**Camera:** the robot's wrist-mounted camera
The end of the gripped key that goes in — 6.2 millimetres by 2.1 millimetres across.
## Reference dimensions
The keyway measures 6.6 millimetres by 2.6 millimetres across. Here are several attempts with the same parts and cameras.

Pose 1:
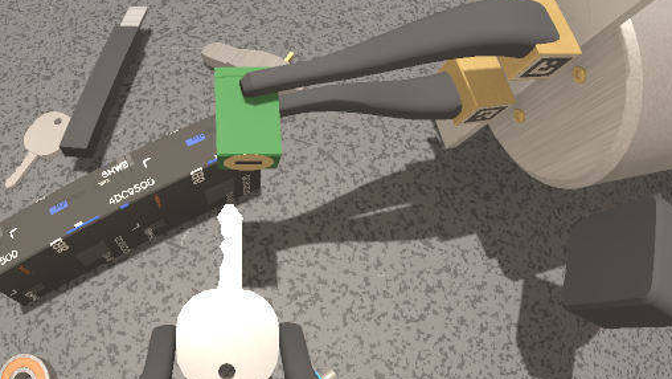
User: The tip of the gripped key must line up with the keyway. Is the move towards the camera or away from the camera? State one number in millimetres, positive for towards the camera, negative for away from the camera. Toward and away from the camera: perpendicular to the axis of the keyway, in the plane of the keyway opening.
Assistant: 0.2
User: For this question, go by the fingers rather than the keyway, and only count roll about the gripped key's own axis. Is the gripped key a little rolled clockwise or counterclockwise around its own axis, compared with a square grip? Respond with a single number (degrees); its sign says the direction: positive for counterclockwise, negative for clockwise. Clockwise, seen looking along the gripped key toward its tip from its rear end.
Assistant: 0
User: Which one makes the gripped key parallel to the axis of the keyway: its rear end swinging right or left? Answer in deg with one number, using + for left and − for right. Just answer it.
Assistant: -2
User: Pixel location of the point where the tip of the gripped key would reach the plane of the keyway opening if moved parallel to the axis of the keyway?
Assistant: (228, 163)

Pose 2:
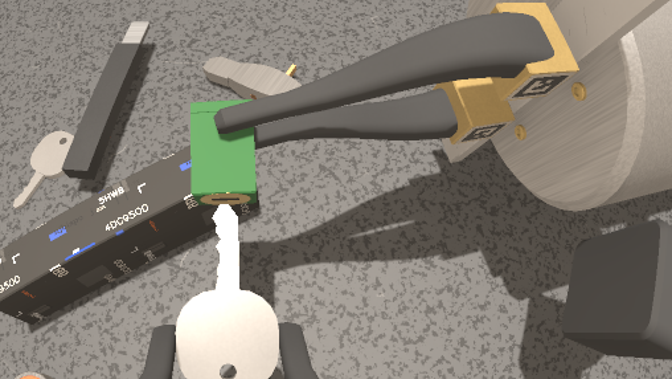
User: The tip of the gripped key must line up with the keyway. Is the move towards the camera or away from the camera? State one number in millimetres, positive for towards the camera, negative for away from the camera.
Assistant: -2.7
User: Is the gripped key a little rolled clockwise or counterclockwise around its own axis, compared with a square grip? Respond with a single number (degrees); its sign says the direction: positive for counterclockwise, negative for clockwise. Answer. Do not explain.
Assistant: 0
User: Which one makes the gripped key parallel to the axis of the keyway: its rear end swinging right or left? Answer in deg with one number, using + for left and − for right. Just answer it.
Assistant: 0
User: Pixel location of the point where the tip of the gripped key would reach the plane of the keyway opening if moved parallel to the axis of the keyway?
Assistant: (224, 196)

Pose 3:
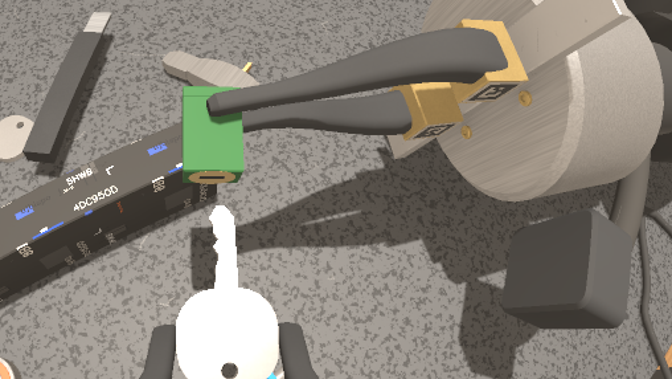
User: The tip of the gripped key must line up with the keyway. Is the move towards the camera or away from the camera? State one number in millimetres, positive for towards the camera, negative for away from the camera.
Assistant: -7.1
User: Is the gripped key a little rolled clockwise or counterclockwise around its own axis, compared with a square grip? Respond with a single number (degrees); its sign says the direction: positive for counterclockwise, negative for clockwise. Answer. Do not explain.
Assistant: -6
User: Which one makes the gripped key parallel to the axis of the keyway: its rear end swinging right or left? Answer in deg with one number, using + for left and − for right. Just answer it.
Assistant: 2
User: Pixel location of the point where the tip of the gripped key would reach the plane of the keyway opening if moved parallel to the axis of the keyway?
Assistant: (219, 169)

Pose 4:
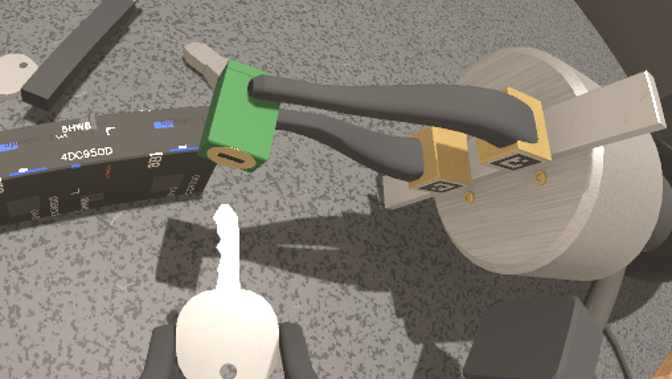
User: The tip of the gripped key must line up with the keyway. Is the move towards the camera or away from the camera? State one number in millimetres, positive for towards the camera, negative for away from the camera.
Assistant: 1.1
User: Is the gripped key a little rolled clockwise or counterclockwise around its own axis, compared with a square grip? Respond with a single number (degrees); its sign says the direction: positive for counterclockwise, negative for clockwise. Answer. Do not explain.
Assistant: -3
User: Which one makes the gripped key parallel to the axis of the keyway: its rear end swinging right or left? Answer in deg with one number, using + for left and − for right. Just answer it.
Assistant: 14
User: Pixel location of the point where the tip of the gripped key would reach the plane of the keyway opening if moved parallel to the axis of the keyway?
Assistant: (235, 161)
